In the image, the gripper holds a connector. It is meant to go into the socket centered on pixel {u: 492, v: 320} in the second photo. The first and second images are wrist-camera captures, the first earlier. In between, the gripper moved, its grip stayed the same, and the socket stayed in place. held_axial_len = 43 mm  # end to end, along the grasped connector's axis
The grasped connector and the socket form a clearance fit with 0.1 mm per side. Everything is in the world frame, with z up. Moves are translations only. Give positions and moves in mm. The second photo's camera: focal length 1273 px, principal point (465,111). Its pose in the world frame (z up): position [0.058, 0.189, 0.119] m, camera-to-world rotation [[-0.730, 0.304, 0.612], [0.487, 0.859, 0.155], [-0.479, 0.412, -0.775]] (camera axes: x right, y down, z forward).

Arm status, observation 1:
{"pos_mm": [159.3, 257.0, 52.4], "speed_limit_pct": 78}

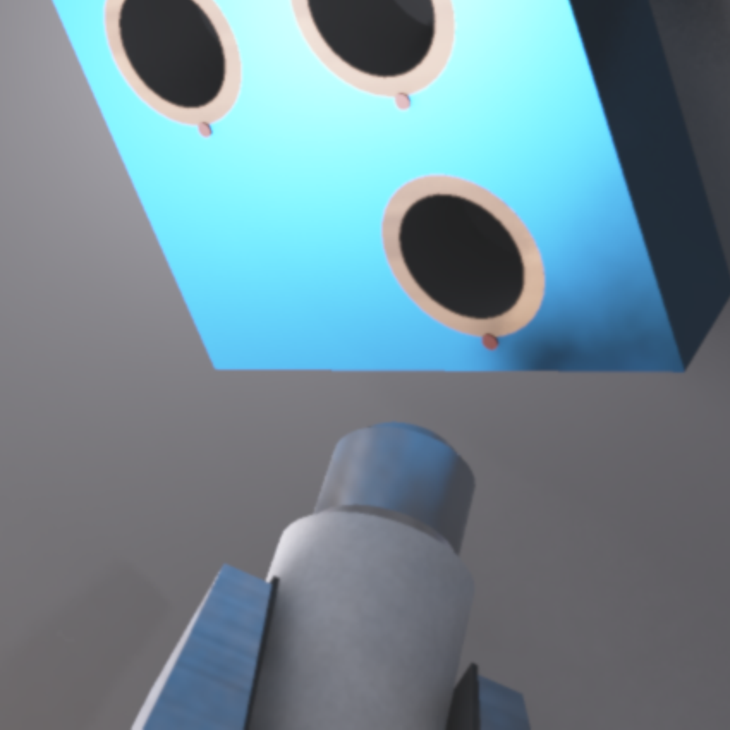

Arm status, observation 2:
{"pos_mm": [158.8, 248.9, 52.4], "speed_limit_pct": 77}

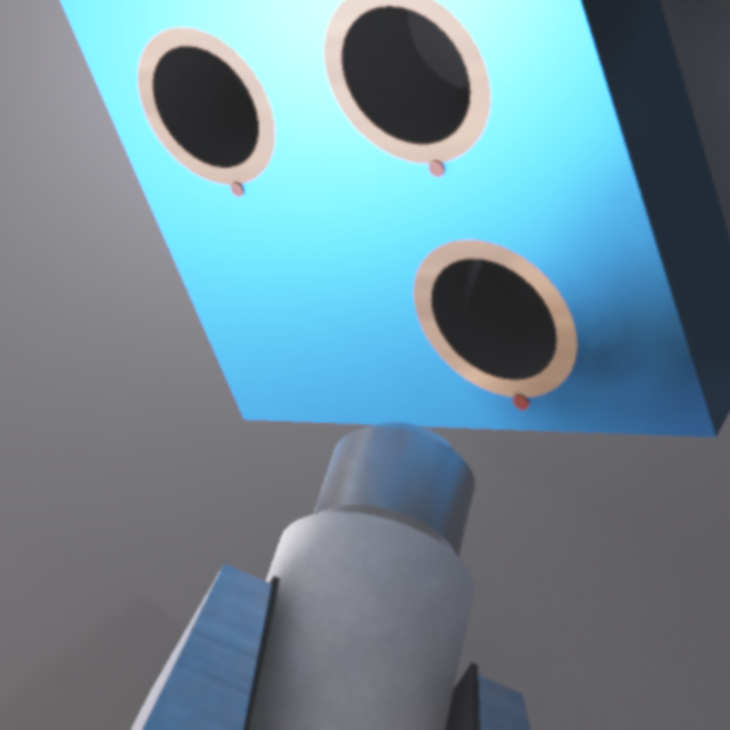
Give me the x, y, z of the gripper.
[158.8, 248.9, 52.4]
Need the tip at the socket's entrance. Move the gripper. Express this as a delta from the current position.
[-8.8, -7.0, -12.8]
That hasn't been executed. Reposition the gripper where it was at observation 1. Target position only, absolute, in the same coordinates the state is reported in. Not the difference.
[159.3, 257.0, 52.4]
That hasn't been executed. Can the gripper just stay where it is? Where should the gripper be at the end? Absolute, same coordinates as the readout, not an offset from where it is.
[158.8, 248.9, 52.4]
